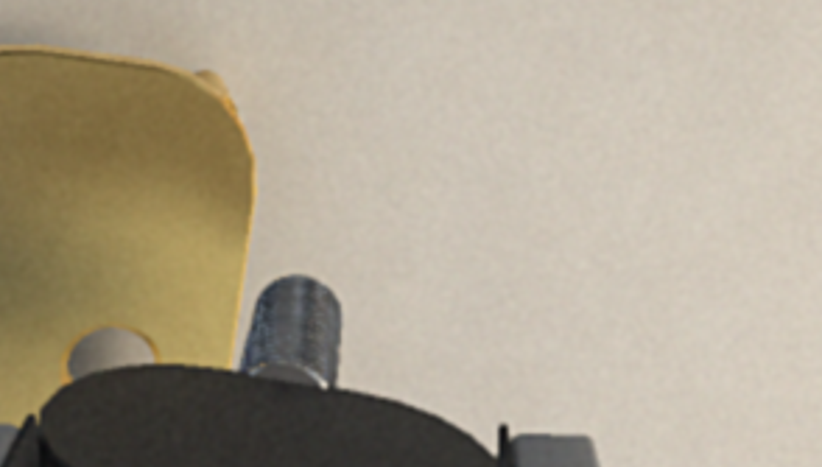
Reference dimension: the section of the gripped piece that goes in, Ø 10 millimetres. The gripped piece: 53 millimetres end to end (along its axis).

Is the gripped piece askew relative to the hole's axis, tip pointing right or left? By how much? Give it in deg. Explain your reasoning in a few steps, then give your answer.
Tip at [297, 314]
30 mm back along its center line: [279, 432]
If it were straight, that would be at [346, 431]
The difference has a component of 65.5 px left
At about 10.89 px/mm, that's 65.5 / 10.89 = 6.0 mm
Its rear end leans asin(6.0 / 30) = 12° that way, so its tip points right
Answer: Right, 12 degrees

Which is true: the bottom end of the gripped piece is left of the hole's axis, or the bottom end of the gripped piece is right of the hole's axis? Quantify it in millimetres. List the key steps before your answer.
Tip at [297, 314], hole at [111, 371]
Gap along the axis ≈ 20.5 mm
Pushed straight in, it lands at [272, 254]
Its miss has a component of 183.9 px right
Scale that way ≈ 8.21 px/mm
Offset = 183.9 / 8.21 = 22.4 mm
Answer: Right, 22.4 mm

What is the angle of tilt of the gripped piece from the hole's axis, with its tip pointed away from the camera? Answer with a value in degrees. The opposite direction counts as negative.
2

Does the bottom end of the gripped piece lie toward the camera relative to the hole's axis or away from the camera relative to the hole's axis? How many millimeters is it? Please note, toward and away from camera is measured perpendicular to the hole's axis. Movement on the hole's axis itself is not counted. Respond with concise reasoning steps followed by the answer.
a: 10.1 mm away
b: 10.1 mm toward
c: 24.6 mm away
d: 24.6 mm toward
Tip at [297, 314], hole at [111, 371]
Gap along the axis ≈ 20.5 mm
Pushed straight in, it lands at [272, 254]
Its miss has a component of 77.4 px toward the camera
Scale that way ≈ 7.64 px/mm
Offset = 77.4 / 7.64 = 10.1 mm
Answer: b

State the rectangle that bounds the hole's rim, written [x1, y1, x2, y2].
[67, 330, 155, 410]

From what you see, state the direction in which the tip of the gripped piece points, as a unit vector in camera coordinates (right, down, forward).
[0.01, -0.43, 0.90]

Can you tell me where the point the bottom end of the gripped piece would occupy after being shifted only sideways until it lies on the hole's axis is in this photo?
[119, 443]

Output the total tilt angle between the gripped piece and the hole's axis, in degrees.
12 degrees
